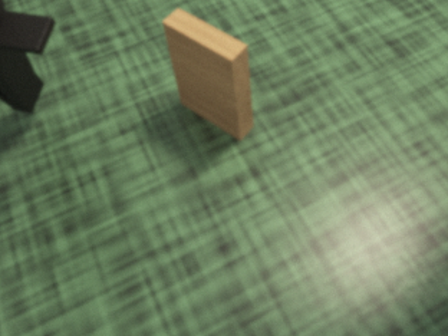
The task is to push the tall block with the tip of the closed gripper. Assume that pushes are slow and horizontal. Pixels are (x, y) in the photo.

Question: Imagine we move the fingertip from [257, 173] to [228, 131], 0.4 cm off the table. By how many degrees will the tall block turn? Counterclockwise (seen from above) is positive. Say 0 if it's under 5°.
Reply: 11
